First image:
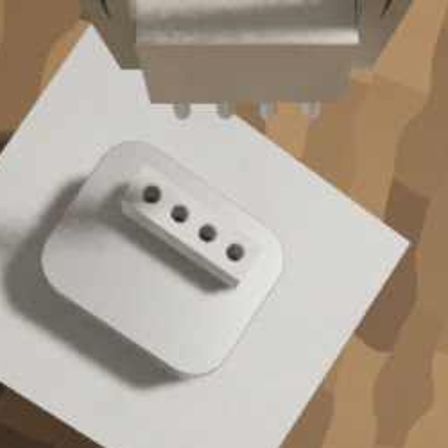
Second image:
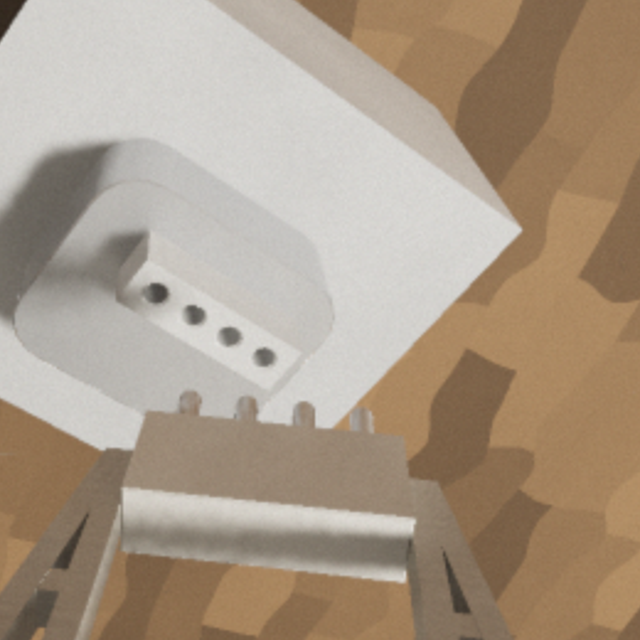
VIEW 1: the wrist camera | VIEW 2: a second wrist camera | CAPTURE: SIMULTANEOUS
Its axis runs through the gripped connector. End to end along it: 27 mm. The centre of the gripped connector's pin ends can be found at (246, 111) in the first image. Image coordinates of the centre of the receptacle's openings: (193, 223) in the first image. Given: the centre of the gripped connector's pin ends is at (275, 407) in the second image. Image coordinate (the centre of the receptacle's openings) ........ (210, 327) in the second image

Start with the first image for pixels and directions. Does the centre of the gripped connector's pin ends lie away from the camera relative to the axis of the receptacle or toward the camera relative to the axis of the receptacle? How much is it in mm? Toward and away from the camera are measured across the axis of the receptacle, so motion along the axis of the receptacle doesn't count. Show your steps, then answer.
The first image: leading end at (246, 111), receptacle at (193, 223)
The second image: leading end at (275, 407), receptacle at (210, 327)
Let g be the gap along the axis, d the offset away from the first image's camera, and s the offset to the right in the first image
s ≈ 4.7 mm
In the first image it looks 22.0 mm out along the axis: 0.27 g + 0.96 d - 0.05 s = 22.0
In the second image it looks 11.6 mm out along the axis: 0.54 g - 0.79 d + 0.28 s = 11.6
Solving: g = 37.5 mm, d = 12.6 mm
Answer: 12.6 mm away
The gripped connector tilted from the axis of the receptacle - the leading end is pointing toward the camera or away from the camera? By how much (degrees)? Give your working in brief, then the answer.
Leading end at (246, 111)
20 mm back along its center line: (246, 43)
If it were straight, that would be at (263, 55)
The difference has a component of 6.3 px away from the camera
At about 6.25 px/mm, that's 6.3 / 6.25 = 1.0 mm
Its rear end leans asin(1.0 / 20) = 3° that way, so its leading end points toward the camera
Answer: 3° toward
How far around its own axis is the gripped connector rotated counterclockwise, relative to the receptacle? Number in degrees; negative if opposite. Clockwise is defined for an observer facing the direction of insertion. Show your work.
Across its leading end, its midline runs from (175, 111) to (317, 111)
Matched to the receptacle, that would run from (186, 74) to (306, 149)
So it's rolled about 33° counterclockwise
Answer: 33
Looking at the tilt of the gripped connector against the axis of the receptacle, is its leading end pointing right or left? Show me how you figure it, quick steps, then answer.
Leading end at (246, 111)
20 mm back along its center line: (246, 43)
If it were straight, that would be at (263, 55)
The difference has a component of 20.1 px left
At about 6.38 px/mm, that's 20.1 / 6.38 = 3.2 mm
Its rear end leans asin(3.2 / 20) = 9° that way, so its leading end points right
Answer: Right
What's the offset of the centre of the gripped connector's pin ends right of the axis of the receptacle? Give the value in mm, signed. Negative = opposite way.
4.7
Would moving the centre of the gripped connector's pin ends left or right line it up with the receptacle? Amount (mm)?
4.7 mm left
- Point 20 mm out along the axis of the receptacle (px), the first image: (198, 196)
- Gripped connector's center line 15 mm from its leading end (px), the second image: (269, 472)
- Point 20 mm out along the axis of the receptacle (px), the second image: (213, 395)
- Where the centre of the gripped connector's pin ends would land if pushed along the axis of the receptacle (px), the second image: (258, 276)
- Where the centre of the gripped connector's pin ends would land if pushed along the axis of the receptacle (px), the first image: (225, 179)
